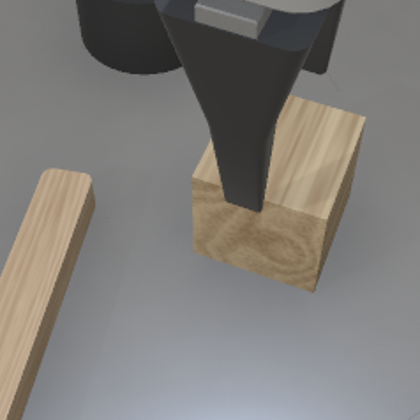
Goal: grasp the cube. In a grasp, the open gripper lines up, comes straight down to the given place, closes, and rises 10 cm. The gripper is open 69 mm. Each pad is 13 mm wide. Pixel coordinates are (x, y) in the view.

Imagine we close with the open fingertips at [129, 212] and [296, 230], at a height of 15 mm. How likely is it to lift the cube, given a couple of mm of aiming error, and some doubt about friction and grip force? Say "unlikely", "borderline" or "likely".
unlikely
